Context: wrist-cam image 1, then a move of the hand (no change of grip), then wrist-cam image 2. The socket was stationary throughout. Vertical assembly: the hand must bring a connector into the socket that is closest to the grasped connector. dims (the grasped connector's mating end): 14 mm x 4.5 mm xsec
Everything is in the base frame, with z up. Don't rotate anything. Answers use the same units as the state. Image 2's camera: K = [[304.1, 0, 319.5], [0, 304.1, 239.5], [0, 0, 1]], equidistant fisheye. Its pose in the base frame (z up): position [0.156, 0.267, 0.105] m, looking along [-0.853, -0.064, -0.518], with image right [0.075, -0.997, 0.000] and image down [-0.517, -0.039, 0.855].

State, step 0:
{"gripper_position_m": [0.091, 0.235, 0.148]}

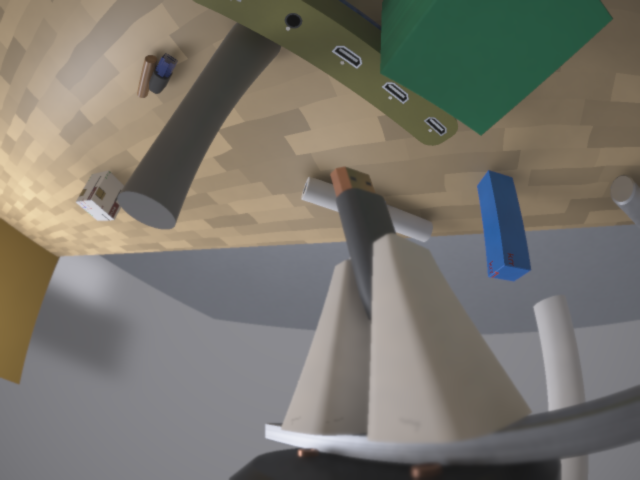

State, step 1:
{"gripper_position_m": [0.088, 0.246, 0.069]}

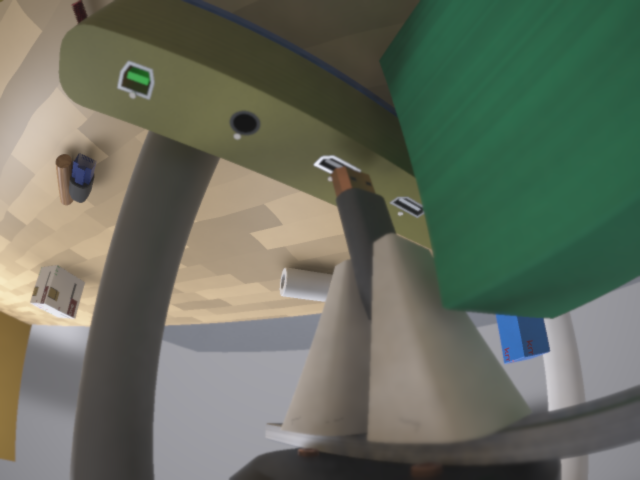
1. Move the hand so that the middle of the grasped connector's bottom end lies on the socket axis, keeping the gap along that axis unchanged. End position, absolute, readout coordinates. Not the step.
[0.086, 0.249, 0.069]
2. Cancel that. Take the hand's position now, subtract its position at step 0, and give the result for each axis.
[-0.003, 0.011, -0.079]
